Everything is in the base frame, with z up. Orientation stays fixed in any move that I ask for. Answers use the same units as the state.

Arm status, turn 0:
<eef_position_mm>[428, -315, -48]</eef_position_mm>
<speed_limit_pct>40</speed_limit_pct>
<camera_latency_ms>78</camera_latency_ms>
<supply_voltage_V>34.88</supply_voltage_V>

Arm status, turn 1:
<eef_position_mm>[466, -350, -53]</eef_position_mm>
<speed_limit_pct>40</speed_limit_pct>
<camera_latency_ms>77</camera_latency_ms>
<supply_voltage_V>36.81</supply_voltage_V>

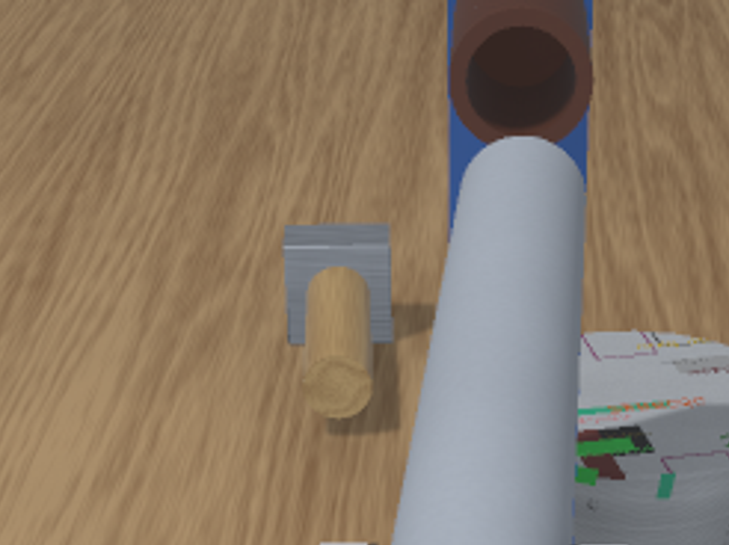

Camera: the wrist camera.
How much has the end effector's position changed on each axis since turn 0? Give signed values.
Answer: [38, -35, -5]
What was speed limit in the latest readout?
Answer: 40%
